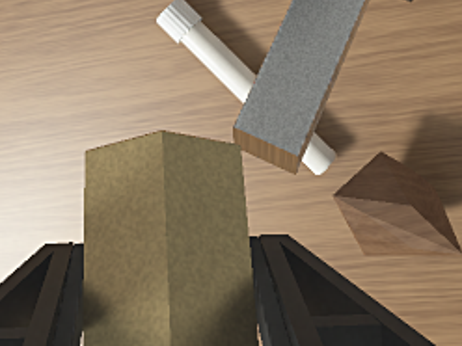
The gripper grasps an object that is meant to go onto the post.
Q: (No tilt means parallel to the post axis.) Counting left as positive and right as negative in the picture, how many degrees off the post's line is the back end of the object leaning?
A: -28°
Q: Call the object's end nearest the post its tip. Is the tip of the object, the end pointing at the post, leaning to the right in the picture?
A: No
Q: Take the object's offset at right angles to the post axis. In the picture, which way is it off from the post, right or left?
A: left
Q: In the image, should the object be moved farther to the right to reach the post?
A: Yes
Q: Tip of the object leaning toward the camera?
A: No
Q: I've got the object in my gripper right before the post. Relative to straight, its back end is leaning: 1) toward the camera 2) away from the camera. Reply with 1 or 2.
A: 1
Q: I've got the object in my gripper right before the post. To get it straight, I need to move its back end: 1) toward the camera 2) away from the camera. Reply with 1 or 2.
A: 2
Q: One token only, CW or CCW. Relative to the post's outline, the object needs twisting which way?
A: CCW
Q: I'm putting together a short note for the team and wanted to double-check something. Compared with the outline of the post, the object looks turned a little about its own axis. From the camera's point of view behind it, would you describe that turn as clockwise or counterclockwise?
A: Clockwise
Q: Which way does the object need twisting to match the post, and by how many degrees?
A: Counterclockwise, 3°
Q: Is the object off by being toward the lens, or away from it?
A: Toward the lens, 4.5 mm.
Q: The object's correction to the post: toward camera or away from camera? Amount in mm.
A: Away from camera, 4.5 mm.
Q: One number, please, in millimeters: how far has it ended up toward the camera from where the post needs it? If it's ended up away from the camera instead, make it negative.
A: +4.5 mm
